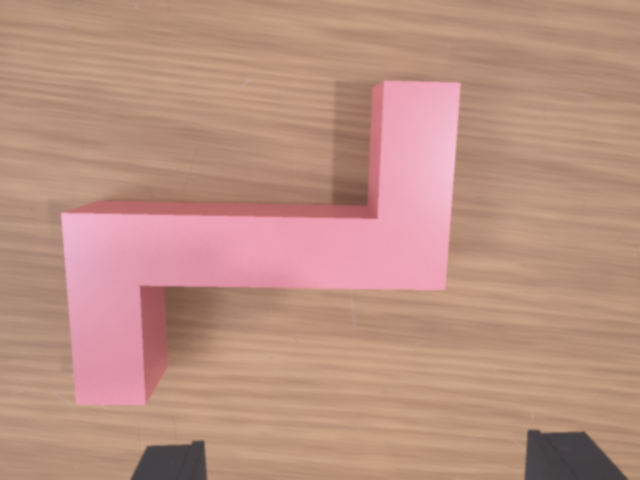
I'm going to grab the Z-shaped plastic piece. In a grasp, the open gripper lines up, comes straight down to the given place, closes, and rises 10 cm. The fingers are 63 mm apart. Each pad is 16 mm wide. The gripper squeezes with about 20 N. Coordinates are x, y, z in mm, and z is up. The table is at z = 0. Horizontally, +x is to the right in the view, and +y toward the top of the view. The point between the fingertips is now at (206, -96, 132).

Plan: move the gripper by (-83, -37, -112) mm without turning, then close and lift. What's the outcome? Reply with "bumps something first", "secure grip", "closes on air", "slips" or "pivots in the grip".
secure grip
